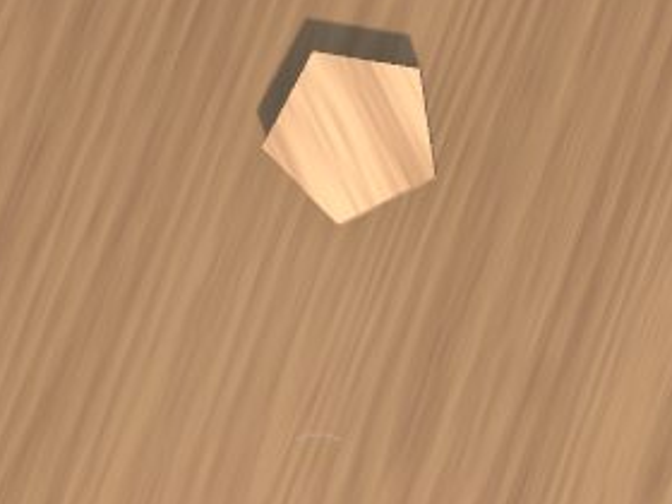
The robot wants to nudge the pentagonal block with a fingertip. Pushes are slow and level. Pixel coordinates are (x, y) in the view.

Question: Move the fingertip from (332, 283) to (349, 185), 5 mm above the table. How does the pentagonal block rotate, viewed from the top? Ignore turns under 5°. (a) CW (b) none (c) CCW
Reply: b
